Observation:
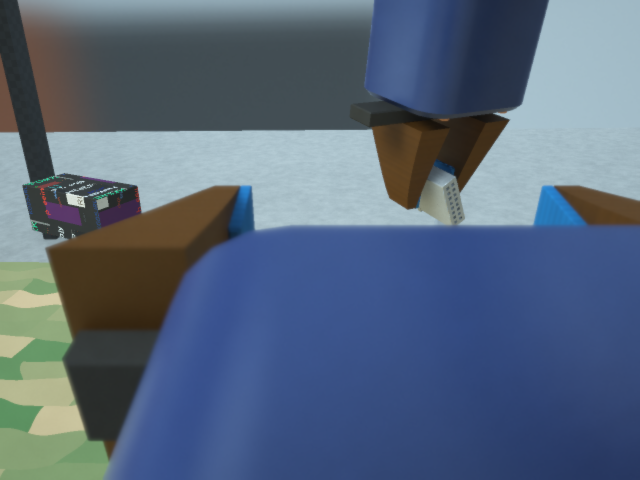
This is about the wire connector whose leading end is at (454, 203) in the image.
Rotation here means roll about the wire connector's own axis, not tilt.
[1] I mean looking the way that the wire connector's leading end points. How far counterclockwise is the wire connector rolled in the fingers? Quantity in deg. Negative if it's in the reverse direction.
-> -28.2
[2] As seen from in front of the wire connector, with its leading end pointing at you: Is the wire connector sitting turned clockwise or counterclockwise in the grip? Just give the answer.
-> counterclockwise
